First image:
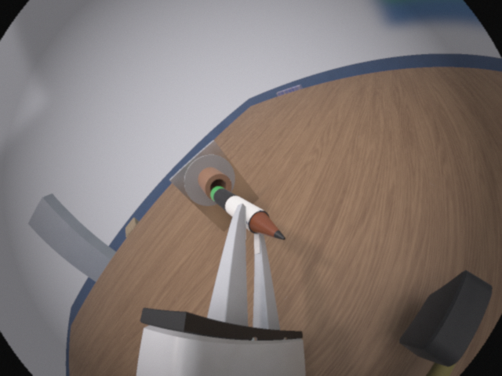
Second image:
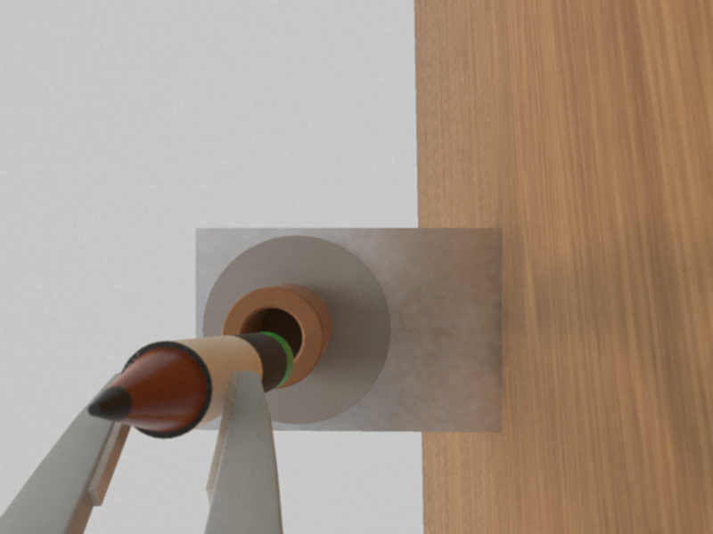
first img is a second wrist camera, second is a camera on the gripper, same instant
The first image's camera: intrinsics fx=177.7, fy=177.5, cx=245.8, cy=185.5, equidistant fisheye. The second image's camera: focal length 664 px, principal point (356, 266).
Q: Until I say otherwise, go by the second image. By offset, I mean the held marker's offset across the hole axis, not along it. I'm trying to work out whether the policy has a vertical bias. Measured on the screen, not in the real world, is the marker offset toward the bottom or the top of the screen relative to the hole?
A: Bottom
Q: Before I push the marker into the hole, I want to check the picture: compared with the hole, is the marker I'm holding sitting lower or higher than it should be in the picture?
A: lower
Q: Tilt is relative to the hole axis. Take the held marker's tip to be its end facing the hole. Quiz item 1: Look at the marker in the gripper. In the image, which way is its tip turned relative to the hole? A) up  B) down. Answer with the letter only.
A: B
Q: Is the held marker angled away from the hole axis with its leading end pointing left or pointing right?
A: right
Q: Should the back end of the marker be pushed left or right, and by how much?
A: Right, 3°
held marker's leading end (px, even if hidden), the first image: (217, 194)
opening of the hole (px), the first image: (218, 187)
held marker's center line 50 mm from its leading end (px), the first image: (238, 207)
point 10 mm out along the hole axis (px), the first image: (221, 190)
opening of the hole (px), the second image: (272, 338)
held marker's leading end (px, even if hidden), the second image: (265, 360)
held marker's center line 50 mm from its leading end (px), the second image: (218, 374)
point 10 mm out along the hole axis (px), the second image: (266, 341)
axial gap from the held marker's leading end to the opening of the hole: 1.11 cm
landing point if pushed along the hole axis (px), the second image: (271, 355)
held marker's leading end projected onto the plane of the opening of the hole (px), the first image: (214, 190)
